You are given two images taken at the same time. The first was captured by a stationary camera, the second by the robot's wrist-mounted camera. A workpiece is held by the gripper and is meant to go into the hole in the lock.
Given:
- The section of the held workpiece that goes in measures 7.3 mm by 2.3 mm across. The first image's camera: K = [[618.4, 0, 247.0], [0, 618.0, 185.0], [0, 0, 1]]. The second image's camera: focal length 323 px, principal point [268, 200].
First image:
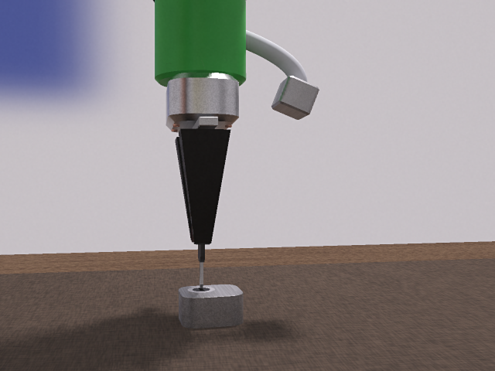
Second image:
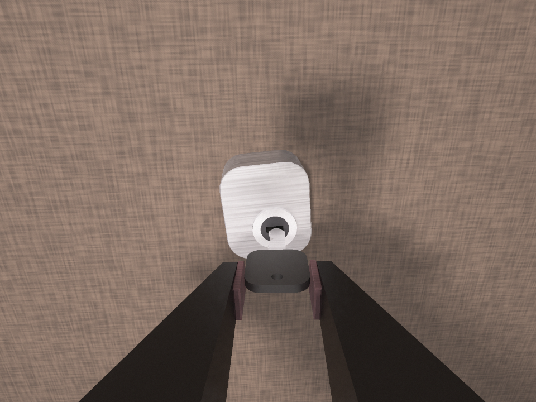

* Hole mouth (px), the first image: [201, 289]
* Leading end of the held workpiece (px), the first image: [201, 287]
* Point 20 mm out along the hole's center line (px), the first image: [201, 263]
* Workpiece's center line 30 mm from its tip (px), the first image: [201, 248]
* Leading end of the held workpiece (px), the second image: [276, 230]
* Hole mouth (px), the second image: [274, 229]
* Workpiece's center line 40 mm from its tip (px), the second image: [277, 283]
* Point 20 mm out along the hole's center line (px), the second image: [278, 252]
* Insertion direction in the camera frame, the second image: [-0.06, -0.38, 0.92]
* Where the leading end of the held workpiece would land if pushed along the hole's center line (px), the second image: [276, 229]
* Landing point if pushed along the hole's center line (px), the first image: [201, 289]
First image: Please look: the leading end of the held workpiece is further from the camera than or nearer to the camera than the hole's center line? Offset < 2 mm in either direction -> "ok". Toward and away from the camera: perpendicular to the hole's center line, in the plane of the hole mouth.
ok
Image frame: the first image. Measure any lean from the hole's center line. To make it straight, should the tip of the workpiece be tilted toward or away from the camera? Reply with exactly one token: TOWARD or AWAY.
AWAY
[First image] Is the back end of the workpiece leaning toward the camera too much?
No
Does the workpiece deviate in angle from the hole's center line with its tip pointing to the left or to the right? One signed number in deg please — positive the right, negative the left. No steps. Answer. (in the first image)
0
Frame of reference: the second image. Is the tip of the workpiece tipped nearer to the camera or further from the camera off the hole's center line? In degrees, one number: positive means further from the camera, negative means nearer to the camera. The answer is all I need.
1
